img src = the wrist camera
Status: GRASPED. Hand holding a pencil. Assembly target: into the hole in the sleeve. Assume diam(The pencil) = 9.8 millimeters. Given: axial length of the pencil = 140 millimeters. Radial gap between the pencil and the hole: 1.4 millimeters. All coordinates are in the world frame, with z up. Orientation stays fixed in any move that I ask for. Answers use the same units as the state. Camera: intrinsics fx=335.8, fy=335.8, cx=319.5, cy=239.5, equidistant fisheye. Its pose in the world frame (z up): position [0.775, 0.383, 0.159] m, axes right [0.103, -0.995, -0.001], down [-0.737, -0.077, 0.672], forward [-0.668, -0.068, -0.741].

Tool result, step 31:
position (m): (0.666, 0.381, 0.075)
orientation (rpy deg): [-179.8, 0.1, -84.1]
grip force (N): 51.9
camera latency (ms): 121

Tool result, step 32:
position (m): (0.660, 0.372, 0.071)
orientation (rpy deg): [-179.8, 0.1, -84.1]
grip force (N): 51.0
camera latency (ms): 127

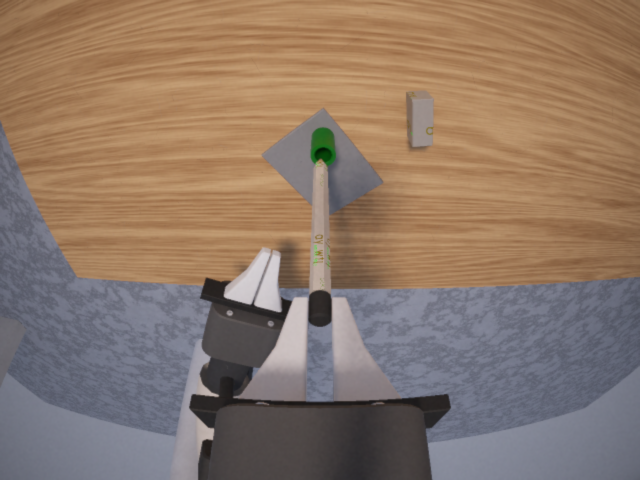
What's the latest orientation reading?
[-179.8, 0.1, -84.1]
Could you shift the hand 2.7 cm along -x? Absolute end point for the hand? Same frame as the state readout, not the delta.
(0.633, 0.372, 0.071)
